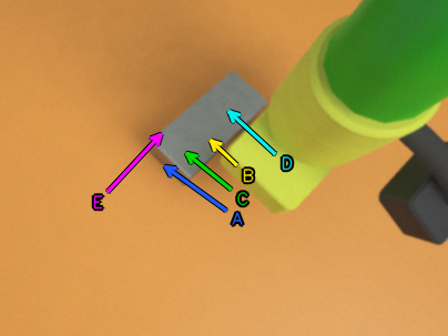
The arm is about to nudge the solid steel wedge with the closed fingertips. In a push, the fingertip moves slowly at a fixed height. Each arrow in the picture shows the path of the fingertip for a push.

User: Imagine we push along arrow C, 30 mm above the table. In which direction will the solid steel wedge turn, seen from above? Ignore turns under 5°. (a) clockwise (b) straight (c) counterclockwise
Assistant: a
